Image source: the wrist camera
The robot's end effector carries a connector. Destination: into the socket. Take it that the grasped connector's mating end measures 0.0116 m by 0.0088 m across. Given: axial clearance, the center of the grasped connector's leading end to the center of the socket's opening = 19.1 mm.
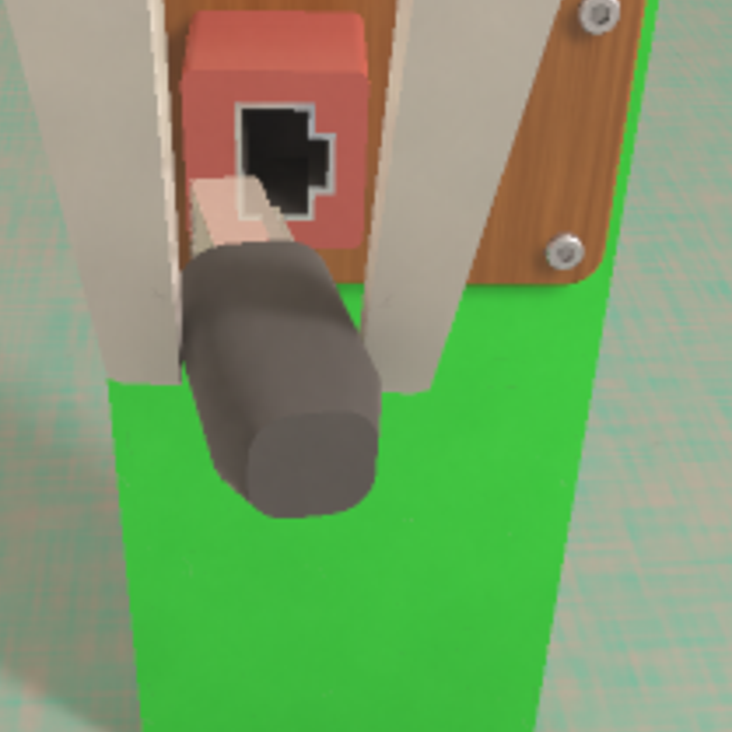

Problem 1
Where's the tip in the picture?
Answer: (223, 231)
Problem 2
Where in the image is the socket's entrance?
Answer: (275, 163)
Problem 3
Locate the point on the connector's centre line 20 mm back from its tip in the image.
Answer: (262, 335)
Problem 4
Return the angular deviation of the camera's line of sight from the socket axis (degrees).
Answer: 25
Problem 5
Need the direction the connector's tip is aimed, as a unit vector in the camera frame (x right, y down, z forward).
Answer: [-0.22, -0.65, 0.73]
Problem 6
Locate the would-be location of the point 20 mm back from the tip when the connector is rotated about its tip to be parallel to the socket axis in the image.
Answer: (214, 338)
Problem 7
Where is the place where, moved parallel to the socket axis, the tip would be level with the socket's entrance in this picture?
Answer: (230, 149)
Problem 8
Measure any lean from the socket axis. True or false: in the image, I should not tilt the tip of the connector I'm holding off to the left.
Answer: True
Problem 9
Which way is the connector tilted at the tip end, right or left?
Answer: Left
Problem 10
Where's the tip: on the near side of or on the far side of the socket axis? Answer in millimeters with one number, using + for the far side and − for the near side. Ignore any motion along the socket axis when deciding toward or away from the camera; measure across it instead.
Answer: -1
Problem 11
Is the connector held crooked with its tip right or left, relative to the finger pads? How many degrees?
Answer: 12 deg left
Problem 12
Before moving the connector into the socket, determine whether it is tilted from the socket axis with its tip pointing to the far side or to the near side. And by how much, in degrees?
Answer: 1 deg to the far side
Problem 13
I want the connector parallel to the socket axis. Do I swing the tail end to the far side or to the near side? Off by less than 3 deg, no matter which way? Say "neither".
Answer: neither
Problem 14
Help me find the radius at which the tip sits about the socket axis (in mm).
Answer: 5
